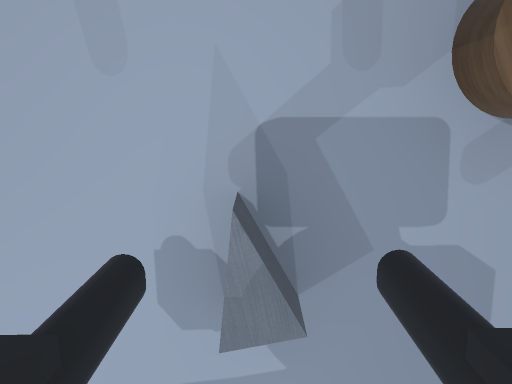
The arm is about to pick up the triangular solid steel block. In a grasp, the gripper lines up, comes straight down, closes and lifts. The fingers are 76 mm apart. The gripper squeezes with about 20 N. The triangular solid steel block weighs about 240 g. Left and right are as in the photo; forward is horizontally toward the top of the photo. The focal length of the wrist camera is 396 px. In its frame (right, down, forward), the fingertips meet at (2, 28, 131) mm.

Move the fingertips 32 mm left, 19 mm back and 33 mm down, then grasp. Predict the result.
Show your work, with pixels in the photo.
Open fingertips: (94, 287) and (273, 285)
Their height above the table: 12 mm
Way in: a finger hits the triangular solid steel block at (290, 329).
Answer: A finger hits the triangular solid steel block on the way in.

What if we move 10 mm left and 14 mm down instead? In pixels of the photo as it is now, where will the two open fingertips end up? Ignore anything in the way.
(131, 262) and (338, 259)

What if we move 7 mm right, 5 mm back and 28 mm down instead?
(183, 261) and (371, 258)

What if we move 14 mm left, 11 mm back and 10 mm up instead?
(94, 323) and (337, 319)

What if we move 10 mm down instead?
(154, 266) and (367, 263)

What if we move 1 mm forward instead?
(146, 276) and (375, 272)
